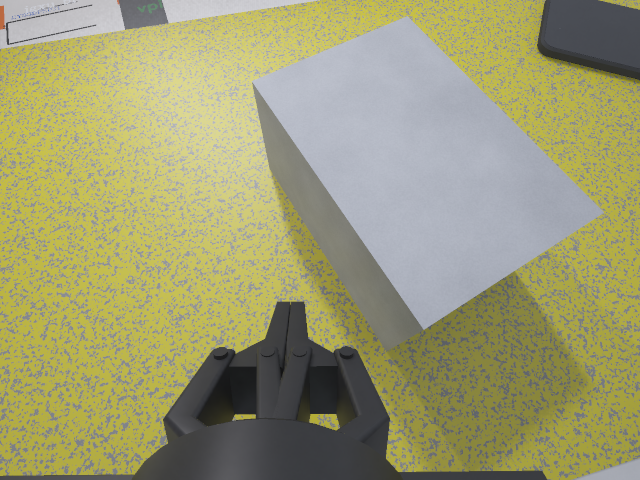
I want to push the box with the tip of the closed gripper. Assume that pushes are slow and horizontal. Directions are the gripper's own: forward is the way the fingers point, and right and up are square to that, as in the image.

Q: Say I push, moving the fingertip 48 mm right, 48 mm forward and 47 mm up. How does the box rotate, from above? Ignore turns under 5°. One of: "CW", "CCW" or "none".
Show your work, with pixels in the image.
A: The push goes from (291, 322) to (391, 184).
In the image, it goes mostly up.
The center of mass is at (396, 185). Projected to the push's height, it's at (402, 170).
The push's line passes through the center of mass.
Pushing up, through the center of mass, slides it with almost no turn.
Answer: none
